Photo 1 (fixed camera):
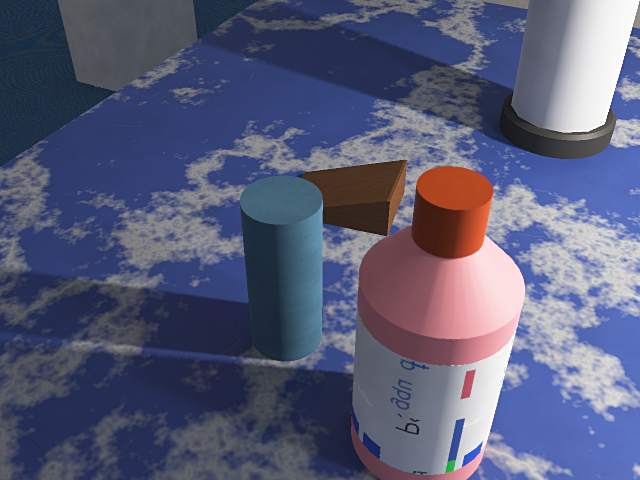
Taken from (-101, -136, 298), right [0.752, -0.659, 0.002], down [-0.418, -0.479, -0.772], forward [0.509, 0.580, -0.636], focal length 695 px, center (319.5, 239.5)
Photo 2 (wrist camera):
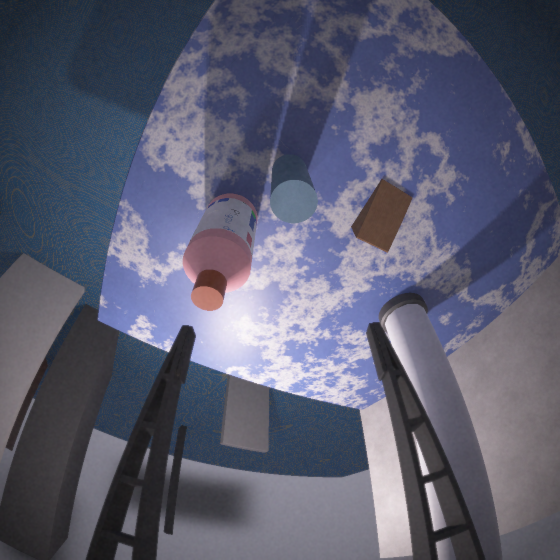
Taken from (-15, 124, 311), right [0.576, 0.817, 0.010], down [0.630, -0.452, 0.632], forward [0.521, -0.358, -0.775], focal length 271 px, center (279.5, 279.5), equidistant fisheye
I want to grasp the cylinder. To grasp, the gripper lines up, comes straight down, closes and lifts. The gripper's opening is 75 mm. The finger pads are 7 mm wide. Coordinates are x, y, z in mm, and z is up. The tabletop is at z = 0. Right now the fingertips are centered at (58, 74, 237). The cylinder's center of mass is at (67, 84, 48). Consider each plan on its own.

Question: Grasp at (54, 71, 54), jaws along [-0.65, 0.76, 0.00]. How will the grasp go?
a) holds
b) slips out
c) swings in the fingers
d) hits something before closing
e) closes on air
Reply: b

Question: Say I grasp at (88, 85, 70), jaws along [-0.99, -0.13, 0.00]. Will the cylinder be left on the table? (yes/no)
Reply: yes

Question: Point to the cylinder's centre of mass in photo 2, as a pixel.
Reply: (291, 184)

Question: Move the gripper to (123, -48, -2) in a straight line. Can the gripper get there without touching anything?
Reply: No.

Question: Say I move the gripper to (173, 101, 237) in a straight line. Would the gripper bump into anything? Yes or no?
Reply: No

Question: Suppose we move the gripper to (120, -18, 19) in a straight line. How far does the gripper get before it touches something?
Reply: About 106 mm

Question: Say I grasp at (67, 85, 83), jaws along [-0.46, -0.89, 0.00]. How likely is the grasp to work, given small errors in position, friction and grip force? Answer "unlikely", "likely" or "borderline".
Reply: likely

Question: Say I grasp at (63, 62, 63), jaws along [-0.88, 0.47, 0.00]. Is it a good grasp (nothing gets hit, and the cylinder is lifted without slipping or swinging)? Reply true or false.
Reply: false

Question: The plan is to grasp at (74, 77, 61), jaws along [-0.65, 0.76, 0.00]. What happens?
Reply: It's held firmly, and lifts cleanly.

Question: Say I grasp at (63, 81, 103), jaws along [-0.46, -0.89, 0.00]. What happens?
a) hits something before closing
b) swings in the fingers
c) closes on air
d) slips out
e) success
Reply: c

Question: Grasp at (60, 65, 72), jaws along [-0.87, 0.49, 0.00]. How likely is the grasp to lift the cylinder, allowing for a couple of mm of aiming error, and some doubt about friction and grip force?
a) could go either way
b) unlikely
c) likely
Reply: b

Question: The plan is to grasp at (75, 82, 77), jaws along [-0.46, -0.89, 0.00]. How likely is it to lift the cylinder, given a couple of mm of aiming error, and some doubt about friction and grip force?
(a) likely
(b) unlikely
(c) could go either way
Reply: a
